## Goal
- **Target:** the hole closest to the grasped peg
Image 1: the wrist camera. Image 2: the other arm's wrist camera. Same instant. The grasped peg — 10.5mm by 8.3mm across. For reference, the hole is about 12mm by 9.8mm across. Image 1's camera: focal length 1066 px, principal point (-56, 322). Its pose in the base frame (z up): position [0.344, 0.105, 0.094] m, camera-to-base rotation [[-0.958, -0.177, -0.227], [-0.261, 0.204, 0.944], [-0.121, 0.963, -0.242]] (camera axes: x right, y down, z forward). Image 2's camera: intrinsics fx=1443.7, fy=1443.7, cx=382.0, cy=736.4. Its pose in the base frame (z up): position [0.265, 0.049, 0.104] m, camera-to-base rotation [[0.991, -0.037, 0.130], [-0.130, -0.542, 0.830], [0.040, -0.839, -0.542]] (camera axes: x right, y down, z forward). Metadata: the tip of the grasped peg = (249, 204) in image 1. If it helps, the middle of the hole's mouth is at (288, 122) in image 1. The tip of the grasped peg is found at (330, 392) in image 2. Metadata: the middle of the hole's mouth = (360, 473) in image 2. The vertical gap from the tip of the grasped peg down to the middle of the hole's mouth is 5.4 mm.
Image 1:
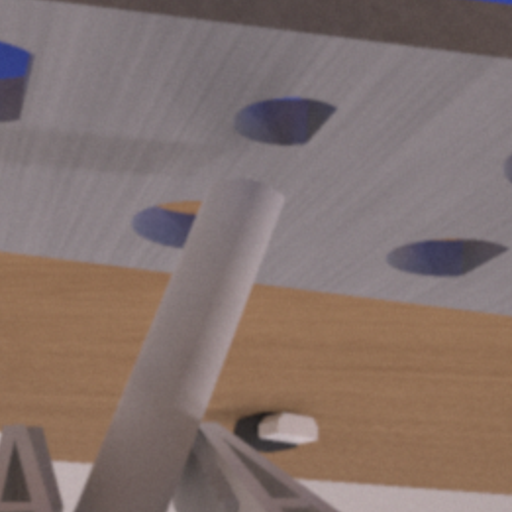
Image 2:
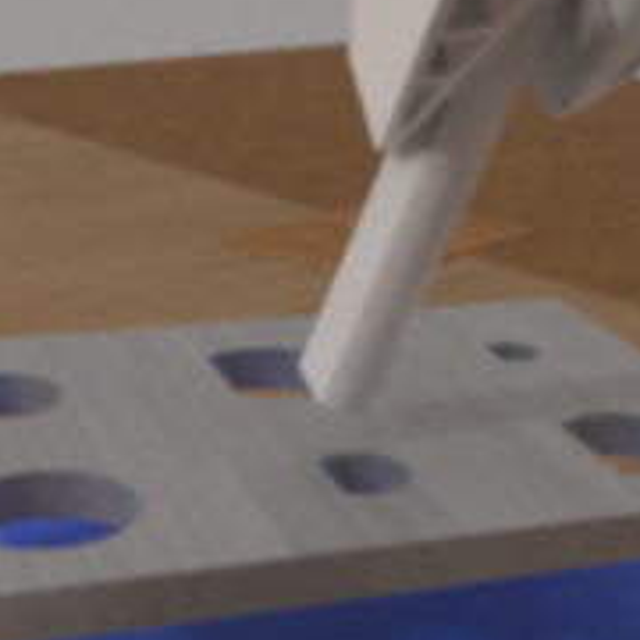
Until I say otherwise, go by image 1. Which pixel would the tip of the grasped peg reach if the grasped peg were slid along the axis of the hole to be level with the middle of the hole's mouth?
(251, 163)
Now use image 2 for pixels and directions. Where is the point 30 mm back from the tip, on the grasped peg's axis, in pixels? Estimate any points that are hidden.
(436, 149)
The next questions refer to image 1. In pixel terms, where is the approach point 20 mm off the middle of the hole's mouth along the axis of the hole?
(280, 295)
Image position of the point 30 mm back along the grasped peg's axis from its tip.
(166, 416)
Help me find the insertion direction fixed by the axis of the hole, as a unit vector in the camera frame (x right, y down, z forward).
[0.12, -0.96, 0.24]
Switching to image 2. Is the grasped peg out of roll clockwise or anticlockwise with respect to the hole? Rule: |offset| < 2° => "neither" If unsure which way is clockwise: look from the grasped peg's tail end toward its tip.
neither
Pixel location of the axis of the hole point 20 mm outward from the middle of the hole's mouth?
(366, 296)
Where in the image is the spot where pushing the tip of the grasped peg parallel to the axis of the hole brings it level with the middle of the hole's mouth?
(329, 435)
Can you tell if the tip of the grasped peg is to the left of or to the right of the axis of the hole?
left
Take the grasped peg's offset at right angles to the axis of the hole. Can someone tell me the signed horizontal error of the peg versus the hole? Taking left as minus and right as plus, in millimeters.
-4 mm
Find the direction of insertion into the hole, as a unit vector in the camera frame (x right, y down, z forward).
[-0.04, 0.84, 0.54]
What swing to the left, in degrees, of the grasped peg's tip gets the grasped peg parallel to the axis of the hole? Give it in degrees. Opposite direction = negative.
-21
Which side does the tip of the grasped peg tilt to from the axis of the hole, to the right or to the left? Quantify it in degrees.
left, 21°
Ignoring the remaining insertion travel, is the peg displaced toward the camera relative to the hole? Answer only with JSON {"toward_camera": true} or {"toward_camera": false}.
{"toward_camera": false}
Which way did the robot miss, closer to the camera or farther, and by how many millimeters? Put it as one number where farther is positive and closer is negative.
+11 mm
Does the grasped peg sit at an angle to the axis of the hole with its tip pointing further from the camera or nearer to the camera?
further
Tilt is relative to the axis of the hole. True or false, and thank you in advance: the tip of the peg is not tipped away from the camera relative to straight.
False
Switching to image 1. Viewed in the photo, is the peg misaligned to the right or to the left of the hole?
Left
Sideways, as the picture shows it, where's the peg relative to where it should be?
Too far left
